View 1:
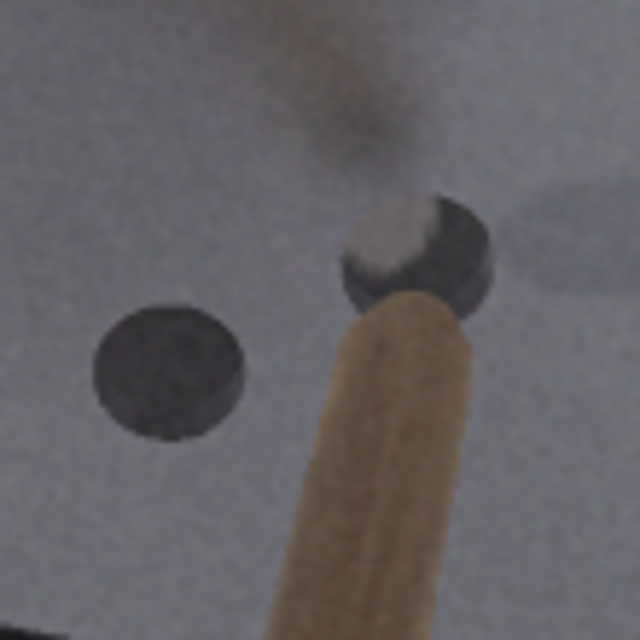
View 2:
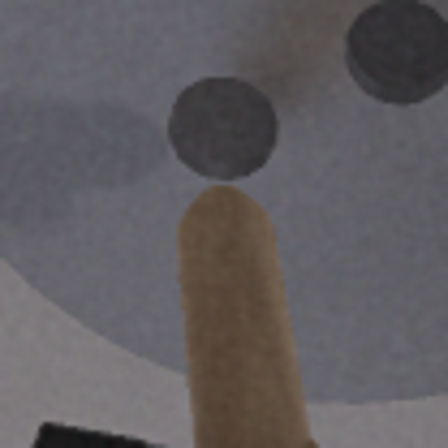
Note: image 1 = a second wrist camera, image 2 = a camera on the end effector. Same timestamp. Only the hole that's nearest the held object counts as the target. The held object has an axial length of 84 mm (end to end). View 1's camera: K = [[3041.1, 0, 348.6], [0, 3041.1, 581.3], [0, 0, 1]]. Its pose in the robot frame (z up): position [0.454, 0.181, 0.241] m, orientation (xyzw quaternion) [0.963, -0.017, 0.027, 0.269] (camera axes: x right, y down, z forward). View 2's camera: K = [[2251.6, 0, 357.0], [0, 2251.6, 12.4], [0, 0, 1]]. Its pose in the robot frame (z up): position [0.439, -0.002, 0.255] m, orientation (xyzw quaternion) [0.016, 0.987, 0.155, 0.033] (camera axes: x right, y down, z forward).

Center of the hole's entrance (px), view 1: (418,265)
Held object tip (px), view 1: (413,330)
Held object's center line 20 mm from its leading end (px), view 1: (385,461)
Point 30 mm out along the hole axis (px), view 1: (454,456)
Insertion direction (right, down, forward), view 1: [-0.06, -0.52, 0.85]
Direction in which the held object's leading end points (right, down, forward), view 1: [0.11, -0.49, 0.86]
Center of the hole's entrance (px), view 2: (223,128)
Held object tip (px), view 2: (222,213)
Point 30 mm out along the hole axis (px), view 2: (185,242)
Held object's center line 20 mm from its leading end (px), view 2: (234,302)
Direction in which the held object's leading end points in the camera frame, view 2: [-0.11, -0.32, 0.94]
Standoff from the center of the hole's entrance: 16.4 mm
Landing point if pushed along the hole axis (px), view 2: (240,152)
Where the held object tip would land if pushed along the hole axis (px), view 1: (396,233)

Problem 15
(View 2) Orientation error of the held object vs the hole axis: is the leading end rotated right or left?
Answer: Left

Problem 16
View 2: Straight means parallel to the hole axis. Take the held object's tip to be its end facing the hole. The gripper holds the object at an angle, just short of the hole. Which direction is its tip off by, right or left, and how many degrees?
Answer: Left, 10 degrees

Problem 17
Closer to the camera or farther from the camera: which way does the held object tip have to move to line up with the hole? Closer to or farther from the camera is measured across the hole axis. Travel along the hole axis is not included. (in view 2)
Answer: Closer
